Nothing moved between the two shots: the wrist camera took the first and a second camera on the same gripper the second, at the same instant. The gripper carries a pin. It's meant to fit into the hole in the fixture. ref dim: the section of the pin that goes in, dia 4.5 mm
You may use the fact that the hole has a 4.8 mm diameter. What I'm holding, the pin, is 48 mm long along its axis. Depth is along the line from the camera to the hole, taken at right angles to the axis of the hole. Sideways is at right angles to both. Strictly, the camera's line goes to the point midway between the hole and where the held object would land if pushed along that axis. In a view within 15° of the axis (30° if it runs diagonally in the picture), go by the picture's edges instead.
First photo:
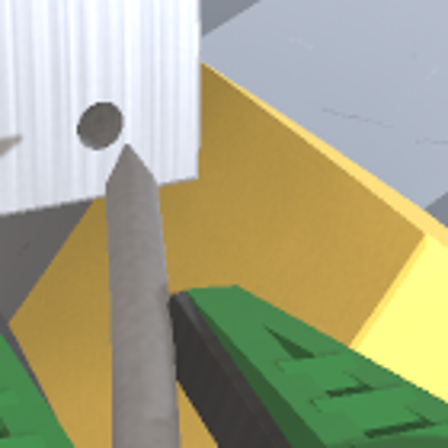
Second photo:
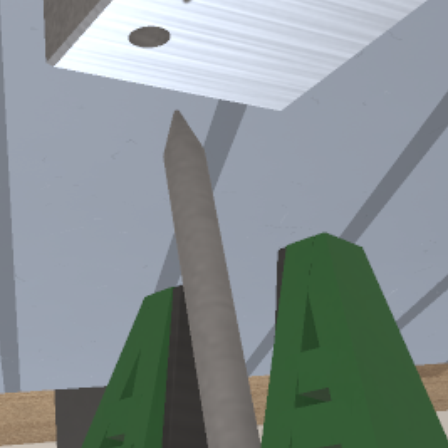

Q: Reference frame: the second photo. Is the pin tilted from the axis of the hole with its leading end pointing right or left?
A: Left
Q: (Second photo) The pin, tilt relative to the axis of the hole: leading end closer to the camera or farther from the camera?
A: Farther
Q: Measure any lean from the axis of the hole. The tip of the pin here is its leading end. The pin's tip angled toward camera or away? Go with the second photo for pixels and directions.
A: away
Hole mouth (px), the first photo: (100, 126)
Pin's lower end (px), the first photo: (127, 147)
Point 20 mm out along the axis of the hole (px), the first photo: (187, 213)
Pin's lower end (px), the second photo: (176, 112)
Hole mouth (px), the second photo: (149, 37)
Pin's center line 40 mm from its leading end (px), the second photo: (230, 425)
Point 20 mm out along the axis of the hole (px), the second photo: (162, 200)
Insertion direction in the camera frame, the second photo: [-0.11, -0.93, 0.34]
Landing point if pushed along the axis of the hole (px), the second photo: (169, 35)
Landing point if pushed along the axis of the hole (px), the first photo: (87, 108)
